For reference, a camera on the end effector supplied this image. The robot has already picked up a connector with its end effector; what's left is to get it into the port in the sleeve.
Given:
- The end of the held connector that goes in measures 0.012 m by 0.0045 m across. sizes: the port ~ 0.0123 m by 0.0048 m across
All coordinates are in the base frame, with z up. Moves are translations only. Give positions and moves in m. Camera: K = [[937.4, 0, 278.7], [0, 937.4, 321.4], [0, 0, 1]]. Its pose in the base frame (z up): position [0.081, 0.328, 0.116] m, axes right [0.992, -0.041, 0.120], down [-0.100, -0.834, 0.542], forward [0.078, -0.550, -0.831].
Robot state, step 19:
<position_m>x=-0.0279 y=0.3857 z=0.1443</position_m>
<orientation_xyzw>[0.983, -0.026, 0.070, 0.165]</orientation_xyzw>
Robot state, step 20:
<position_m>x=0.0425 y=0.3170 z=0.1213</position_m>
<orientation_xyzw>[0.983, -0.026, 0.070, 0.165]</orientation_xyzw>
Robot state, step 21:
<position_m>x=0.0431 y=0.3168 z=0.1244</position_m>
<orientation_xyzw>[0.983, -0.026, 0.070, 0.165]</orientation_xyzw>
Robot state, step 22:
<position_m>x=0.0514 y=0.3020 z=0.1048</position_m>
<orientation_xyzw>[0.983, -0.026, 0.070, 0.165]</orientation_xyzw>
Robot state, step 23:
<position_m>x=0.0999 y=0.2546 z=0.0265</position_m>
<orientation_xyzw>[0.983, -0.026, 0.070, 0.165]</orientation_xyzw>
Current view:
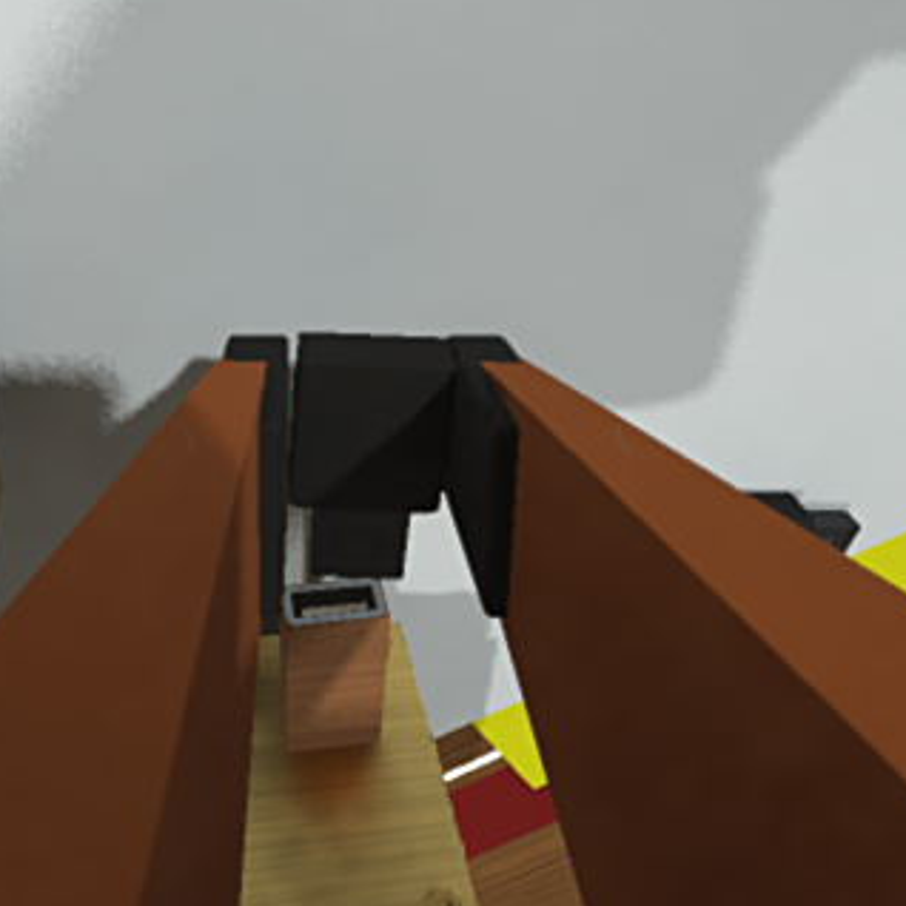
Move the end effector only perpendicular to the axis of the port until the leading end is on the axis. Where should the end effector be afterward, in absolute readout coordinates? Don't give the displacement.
x=0.0989 y=0.2546 z=0.0180

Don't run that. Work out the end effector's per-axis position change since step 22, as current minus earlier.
x=0.0485 y=-0.0474 z=-0.0783
